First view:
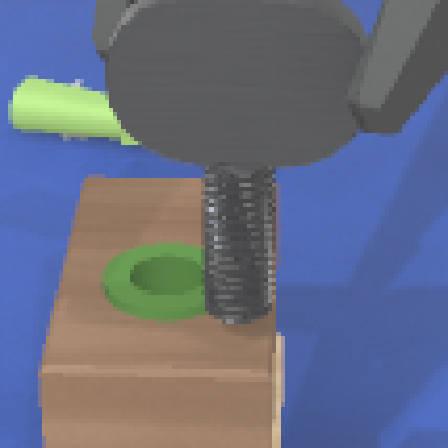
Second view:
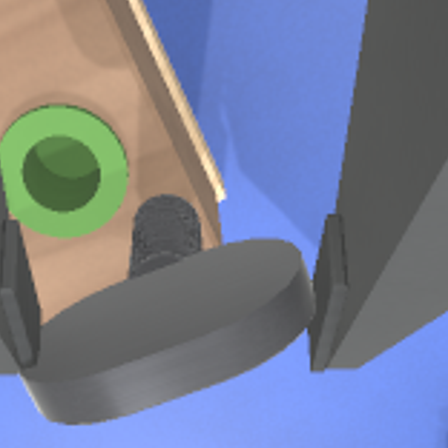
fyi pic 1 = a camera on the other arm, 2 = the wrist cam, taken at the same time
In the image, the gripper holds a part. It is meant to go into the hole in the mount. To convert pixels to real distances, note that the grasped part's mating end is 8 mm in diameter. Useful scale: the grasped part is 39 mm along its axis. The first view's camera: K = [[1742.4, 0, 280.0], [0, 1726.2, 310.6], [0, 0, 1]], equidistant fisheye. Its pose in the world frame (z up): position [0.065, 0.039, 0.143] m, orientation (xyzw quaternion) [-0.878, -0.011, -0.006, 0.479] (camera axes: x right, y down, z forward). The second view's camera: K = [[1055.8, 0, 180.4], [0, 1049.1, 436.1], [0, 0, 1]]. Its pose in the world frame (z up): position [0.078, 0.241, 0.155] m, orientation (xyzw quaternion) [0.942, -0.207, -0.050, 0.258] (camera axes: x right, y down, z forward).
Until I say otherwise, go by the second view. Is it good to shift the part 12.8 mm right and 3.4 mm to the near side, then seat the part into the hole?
No. That move goes the wrong way. Move the part 12.8 mm left and 3.4 mm to the near side. Then push it straight in.
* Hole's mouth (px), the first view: (167, 275)
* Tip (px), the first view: (238, 306)
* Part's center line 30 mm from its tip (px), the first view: (239, 64)
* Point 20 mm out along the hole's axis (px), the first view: (165, 124)
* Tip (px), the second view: (167, 225)
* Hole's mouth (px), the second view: (61, 174)
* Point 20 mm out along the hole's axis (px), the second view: (43, 233)
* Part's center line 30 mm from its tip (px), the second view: (165, 335)
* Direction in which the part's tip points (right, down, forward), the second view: [-0.01, -0.51, 0.86]
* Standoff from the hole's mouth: 2.3 mm
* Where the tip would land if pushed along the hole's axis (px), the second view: (167, 219)
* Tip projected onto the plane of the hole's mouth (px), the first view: (238, 323)
